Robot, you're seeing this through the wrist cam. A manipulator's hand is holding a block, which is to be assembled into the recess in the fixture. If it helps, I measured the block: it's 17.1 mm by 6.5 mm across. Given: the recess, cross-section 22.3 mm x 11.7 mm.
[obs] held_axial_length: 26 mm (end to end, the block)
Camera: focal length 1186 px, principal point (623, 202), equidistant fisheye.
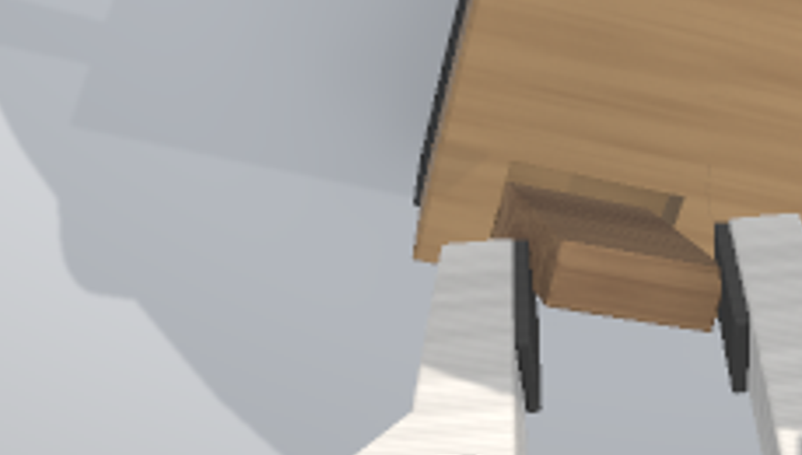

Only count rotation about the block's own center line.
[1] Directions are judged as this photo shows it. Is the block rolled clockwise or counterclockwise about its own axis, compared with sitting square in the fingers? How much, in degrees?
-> Clockwise, 20°
